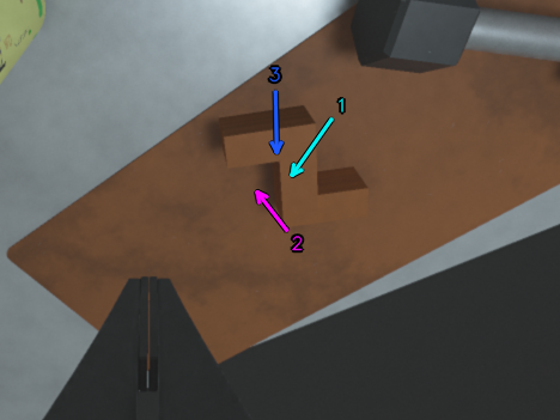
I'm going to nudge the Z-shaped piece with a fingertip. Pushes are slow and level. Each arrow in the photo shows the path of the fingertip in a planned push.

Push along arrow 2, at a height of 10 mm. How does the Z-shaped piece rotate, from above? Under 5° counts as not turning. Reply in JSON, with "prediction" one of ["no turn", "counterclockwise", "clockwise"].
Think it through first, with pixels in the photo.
The push goes from (286, 230) to (257, 192).
In the photo, it goes mostly up.
The center of mass is at (293, 167).
The push's line passes left of the center of mass.
Pushing up, left of the center of mass, turns it clockwise.
Answer: {"prediction": "clockwise"}
